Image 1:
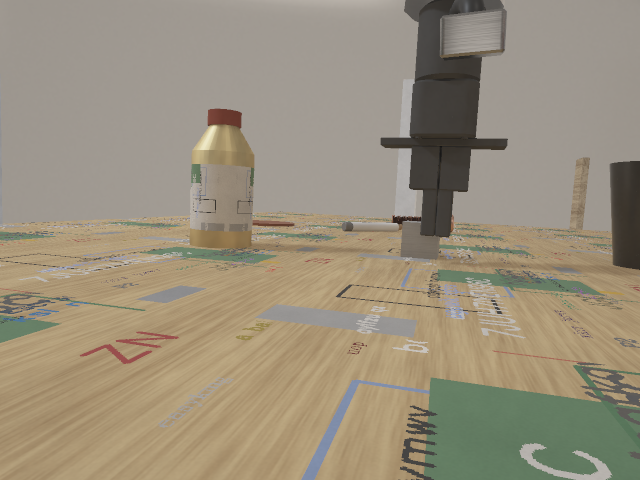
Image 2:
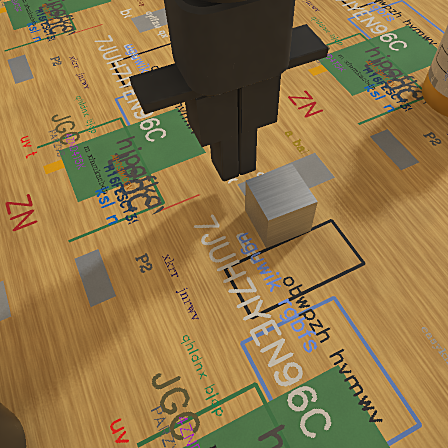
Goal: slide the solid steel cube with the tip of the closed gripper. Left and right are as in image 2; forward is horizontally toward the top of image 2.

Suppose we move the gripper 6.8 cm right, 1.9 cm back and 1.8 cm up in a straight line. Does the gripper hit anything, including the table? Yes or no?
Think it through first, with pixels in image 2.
Path of the gripper's tip: (233, 165) to (353, 168)
Height above the table: 2.2 cm to 4.0 cm
After 1.8 cm, a finger hits the solid steel cube at (270, 175).
Answer: Yes
